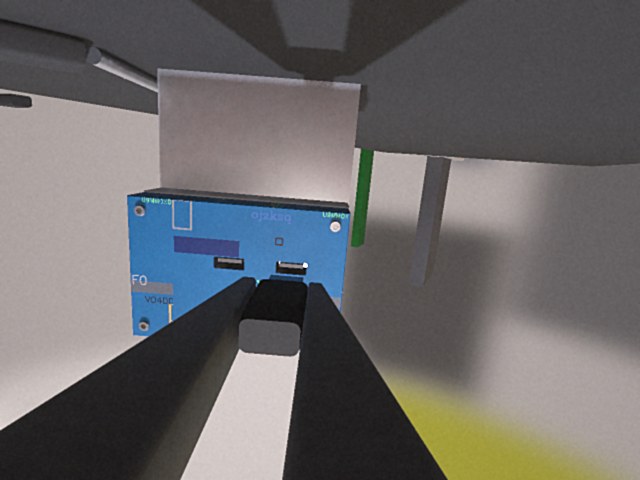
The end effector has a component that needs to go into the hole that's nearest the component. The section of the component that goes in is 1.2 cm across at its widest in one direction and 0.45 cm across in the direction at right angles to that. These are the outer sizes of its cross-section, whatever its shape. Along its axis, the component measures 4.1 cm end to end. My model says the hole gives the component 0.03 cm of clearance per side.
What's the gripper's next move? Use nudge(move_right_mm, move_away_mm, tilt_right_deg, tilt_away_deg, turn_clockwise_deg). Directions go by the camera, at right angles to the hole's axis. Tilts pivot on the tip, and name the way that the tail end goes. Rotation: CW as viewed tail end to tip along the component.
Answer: nudge(0.1, 0.2, 0, 0, 0)
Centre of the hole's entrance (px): (291, 268)
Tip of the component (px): (286, 281)
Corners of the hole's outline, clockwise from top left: (275, 261), (307, 263), (306, 275), (275, 273)
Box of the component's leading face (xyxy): [269, 274, 303, 288]
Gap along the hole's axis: 16.2 mm
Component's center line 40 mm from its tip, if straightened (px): (269, 336)
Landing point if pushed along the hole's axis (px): (291, 268)
